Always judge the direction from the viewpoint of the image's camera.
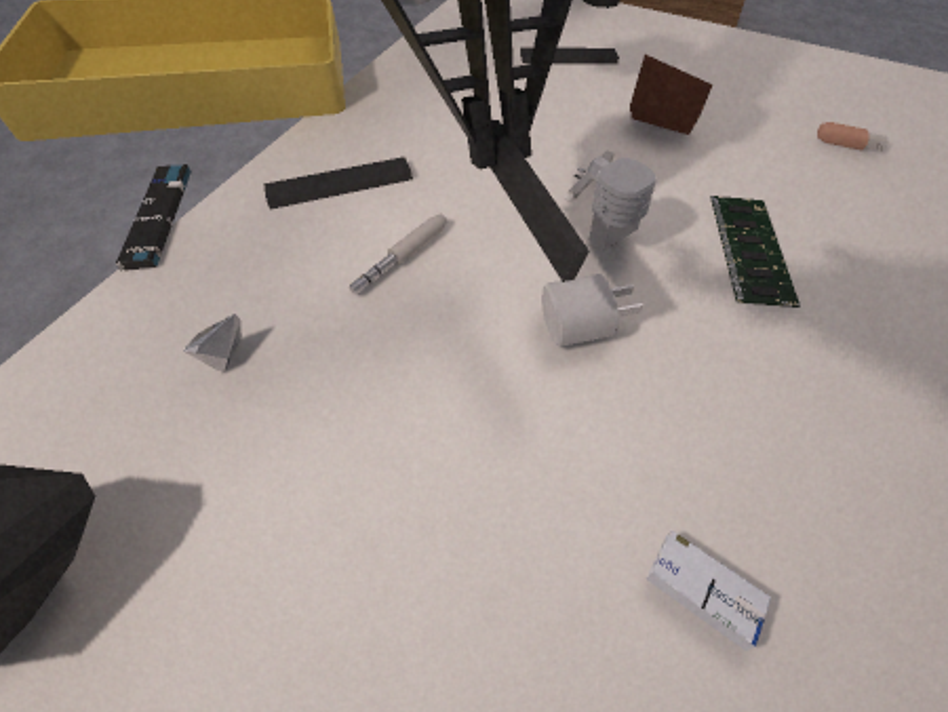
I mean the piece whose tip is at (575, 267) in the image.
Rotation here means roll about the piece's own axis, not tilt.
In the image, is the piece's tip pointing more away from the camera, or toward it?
Toward
